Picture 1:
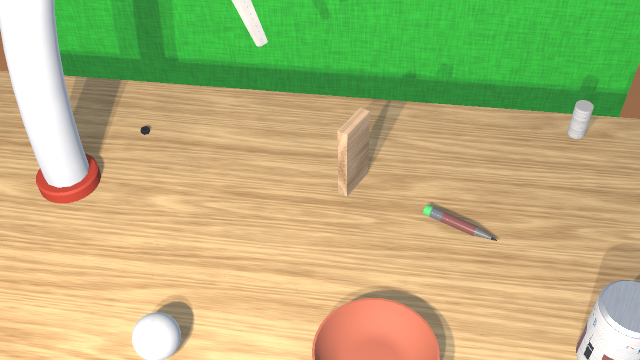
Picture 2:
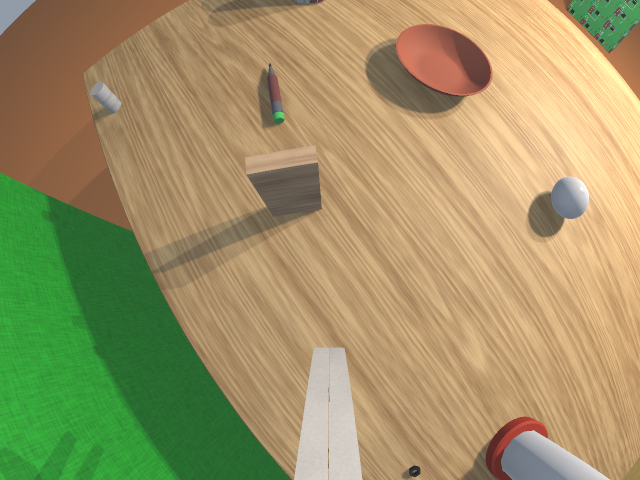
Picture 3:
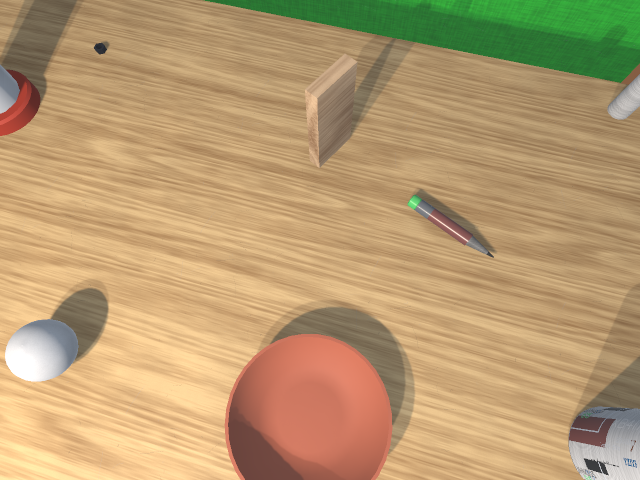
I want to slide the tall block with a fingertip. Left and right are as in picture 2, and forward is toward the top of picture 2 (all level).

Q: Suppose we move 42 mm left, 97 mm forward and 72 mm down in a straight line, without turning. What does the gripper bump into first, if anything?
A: Nothing
